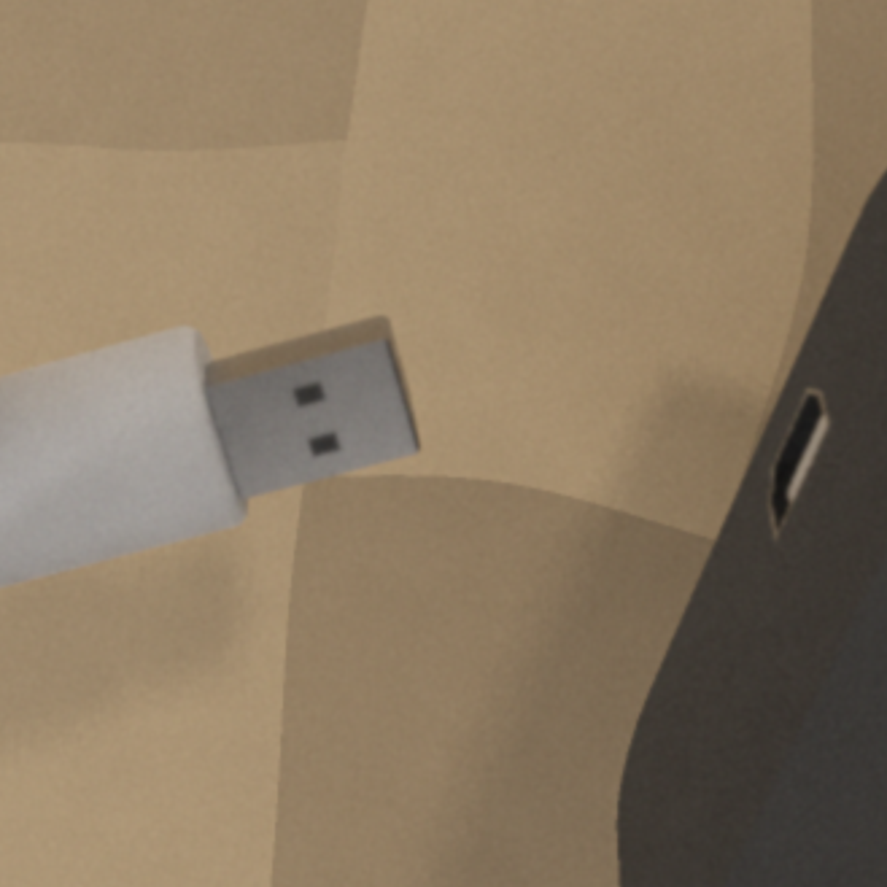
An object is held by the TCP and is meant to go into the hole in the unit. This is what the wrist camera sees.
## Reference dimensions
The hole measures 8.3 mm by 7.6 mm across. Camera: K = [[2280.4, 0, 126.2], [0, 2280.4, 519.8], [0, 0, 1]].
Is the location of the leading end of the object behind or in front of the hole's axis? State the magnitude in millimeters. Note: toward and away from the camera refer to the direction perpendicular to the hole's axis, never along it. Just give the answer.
in front, 6 mm
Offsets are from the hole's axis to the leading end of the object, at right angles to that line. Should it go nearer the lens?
No
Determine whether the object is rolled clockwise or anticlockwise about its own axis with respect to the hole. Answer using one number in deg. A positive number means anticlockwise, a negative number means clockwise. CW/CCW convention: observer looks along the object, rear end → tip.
3
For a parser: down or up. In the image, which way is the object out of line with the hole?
down
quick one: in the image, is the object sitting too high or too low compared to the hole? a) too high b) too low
b
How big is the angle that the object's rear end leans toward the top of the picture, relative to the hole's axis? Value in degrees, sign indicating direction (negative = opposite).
-32
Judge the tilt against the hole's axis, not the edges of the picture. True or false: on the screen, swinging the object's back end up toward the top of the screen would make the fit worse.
False
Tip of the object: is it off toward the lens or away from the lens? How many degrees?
Toward the lens, 7°
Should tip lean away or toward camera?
away
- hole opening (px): (796, 455)
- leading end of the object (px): (402, 374)
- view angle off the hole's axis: 76°
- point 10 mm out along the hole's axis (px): (650, 411)
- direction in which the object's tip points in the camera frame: [0.95, -0.25, -0.18]
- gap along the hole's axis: 27 mm
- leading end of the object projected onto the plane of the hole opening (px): (808, 495)
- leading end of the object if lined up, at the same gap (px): (406, 338)
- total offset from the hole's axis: 6 mm
